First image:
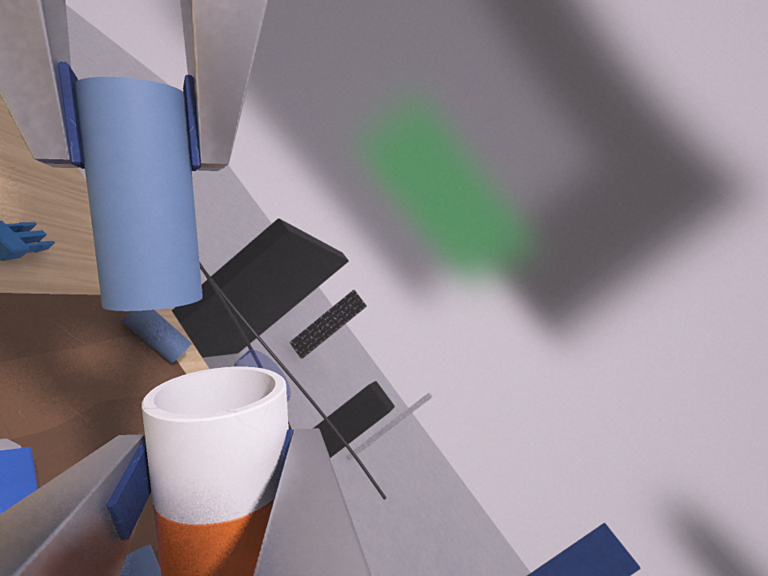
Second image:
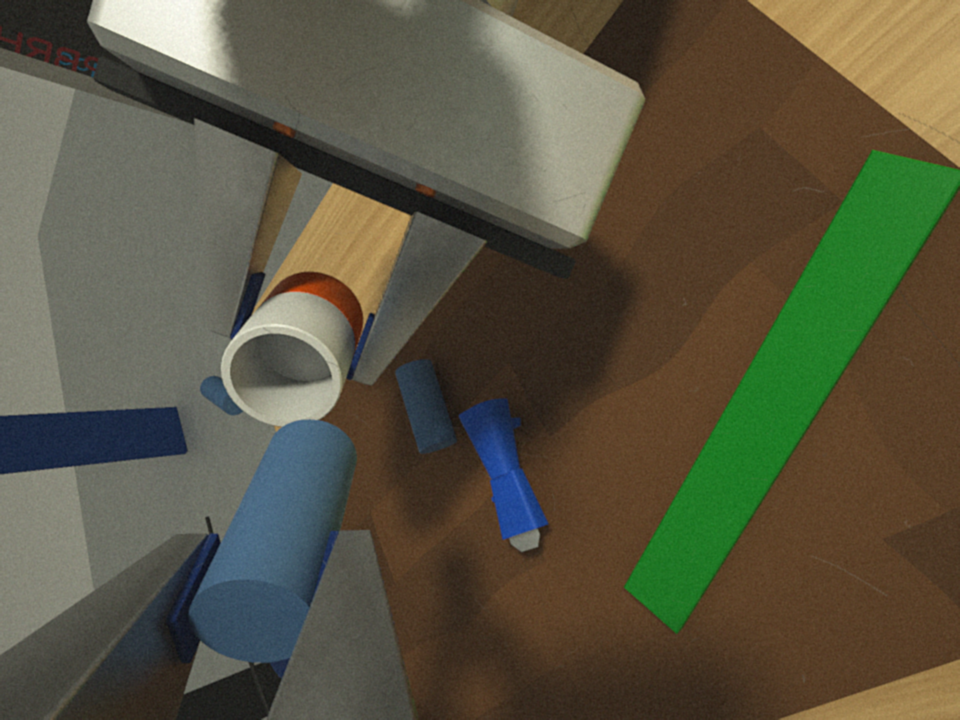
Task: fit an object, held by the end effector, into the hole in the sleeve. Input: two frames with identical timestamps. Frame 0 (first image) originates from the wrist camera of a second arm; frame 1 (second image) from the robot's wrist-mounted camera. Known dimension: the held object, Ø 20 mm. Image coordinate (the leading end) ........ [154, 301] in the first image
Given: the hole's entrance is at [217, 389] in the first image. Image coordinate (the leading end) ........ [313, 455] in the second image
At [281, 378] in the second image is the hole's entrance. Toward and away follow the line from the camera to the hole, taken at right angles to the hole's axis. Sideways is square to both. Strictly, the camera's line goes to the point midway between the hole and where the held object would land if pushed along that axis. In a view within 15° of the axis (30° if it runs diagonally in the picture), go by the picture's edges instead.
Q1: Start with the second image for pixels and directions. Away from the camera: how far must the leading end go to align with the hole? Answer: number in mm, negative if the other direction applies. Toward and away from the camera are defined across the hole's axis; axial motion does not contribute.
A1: -4
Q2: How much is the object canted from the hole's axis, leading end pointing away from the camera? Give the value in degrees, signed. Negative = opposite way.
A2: 0
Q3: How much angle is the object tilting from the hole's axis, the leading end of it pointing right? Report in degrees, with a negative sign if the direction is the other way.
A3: 0
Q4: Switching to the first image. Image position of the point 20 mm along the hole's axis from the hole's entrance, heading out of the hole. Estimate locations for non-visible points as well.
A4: [209, 301]
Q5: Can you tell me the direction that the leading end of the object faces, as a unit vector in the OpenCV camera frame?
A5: [0.01, 0.98, 0.17]
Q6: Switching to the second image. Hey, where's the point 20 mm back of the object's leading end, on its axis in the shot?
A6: [291, 516]
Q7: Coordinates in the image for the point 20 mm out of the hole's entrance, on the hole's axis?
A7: [257, 423]
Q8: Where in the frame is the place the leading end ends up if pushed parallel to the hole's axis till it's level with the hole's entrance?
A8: [329, 410]
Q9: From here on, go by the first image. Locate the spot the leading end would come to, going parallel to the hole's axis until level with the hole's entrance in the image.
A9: [163, 383]
